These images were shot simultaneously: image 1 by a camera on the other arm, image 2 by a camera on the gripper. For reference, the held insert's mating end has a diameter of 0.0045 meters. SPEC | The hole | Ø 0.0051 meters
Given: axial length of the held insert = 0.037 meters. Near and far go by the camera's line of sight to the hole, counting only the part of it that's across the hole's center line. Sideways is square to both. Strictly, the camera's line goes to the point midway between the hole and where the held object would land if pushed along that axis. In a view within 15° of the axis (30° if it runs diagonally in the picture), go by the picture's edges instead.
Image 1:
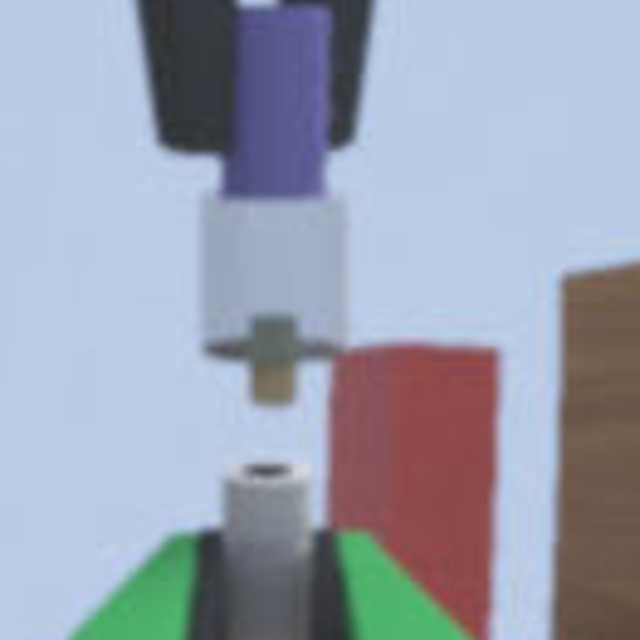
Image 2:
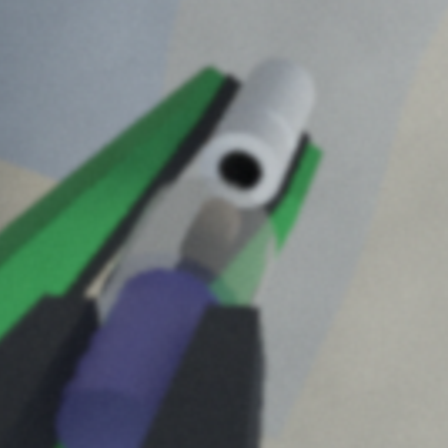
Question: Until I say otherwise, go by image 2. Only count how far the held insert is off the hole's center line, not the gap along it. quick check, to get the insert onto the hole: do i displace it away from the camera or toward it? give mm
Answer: toward the camera, 2 mm
